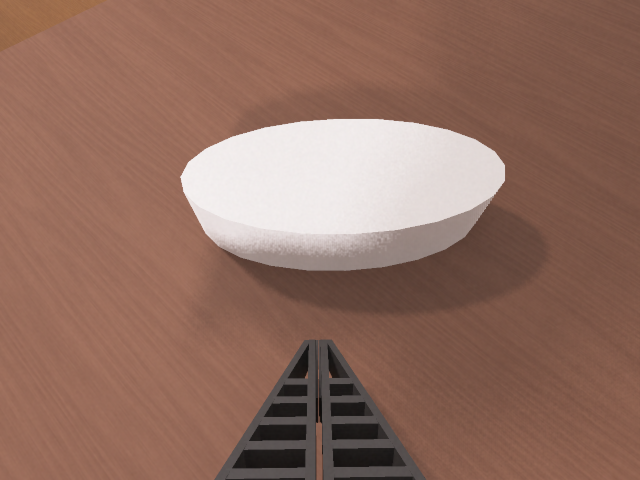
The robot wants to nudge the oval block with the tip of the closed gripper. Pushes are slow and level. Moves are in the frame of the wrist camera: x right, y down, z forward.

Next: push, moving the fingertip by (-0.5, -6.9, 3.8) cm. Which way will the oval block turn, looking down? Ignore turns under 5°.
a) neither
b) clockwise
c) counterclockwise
b

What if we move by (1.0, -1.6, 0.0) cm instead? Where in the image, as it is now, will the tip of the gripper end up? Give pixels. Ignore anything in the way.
(346, 304)

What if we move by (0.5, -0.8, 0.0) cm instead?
(331, 328)

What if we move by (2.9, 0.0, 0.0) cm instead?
(403, 351)

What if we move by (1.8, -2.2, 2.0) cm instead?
(365, 282)
